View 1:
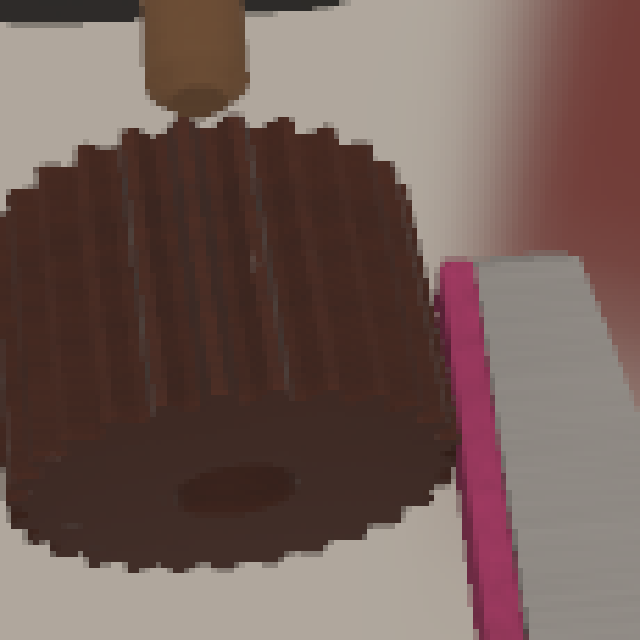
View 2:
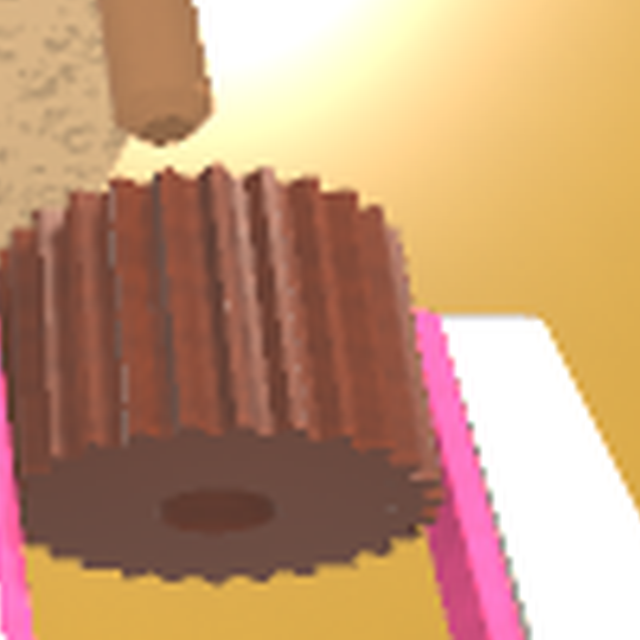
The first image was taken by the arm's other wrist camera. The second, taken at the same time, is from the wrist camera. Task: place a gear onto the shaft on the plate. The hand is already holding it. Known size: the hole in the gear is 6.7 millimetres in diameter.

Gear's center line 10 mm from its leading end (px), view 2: (207, 419)
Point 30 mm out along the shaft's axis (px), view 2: (242, 595)
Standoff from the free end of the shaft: 9.4 mm

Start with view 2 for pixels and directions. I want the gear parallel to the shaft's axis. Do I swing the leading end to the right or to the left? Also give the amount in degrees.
3 degrees left

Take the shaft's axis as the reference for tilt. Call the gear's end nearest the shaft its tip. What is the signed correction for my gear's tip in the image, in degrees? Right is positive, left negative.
-3°
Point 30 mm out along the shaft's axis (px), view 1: (235, 586)

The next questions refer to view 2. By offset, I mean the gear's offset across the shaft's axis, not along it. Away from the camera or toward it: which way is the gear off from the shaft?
away
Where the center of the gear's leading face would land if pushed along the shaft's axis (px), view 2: (171, 137)
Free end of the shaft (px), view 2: (166, 131)
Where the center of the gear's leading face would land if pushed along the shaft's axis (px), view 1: (189, 96)
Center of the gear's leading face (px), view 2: (193, 268)

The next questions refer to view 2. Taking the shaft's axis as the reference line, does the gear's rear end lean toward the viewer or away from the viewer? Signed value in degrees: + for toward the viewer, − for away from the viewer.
1
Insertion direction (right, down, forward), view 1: [-0.11, -0.75, 0.65]
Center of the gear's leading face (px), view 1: (198, 234)
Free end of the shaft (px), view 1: (198, 102)

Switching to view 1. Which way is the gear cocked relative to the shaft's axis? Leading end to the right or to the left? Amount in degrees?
3 degrees left

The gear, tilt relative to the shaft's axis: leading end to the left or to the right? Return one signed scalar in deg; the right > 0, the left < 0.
-3
